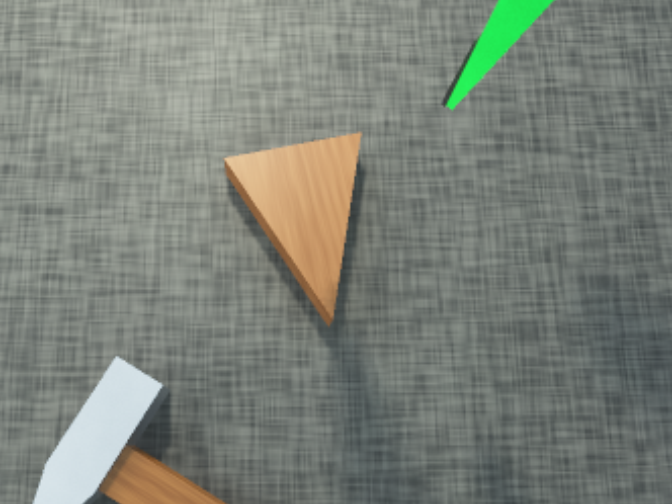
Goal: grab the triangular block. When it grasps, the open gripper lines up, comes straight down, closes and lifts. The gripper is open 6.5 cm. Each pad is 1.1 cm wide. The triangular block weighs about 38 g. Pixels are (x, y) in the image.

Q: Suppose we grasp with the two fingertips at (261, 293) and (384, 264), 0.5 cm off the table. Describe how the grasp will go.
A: It's held firmly, and lifts cleanly.
